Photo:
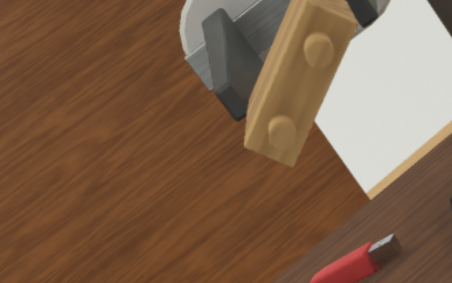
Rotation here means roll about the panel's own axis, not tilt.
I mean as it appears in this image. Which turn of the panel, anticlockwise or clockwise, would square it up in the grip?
clockwise
